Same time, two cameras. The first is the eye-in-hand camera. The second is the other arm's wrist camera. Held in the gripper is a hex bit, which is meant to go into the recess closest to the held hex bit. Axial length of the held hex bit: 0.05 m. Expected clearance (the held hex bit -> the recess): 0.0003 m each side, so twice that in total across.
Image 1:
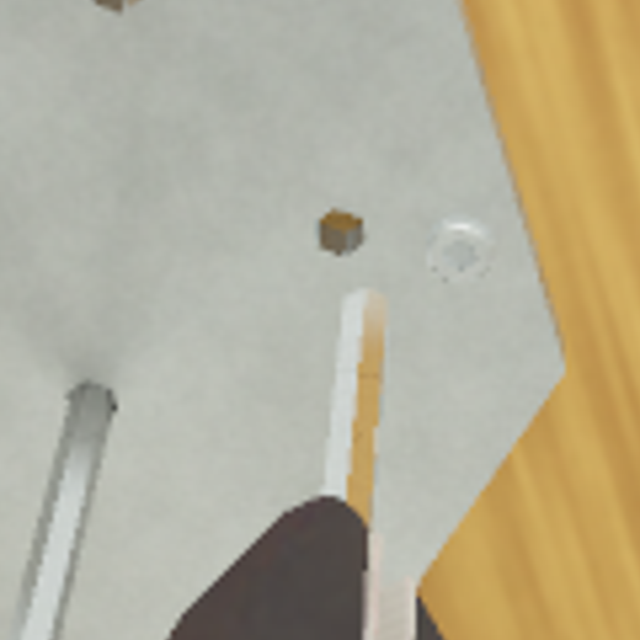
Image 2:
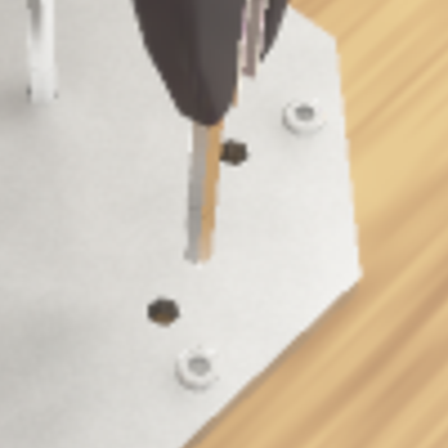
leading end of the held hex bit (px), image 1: (366, 306)
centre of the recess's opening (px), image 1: (339, 233)
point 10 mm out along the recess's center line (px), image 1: (331, 308)
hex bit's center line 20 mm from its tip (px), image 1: (349, 486)
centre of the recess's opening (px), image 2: (163, 311)
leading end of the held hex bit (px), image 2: (197, 253)
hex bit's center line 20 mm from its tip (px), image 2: (206, 135)
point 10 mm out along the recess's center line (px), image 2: (166, 260)
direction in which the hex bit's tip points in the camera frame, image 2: [-0.02, 0.52, 0.85]
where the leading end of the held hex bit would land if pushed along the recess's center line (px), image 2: (192, 320)
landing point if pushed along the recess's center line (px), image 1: (375, 207)
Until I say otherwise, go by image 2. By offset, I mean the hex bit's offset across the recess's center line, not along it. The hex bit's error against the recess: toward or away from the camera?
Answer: Toward
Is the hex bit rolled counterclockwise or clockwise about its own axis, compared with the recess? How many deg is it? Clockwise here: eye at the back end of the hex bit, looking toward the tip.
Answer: Can't tell exactly from this view: somewhere between 23° clockwise and 7° counterclockwise. A closer look or another angle would help.
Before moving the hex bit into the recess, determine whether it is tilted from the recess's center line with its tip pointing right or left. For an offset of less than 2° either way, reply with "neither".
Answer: neither
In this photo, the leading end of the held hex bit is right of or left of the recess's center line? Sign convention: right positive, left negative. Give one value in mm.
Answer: 3.1
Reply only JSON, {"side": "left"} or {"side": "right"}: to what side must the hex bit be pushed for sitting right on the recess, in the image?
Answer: {"side": "left"}
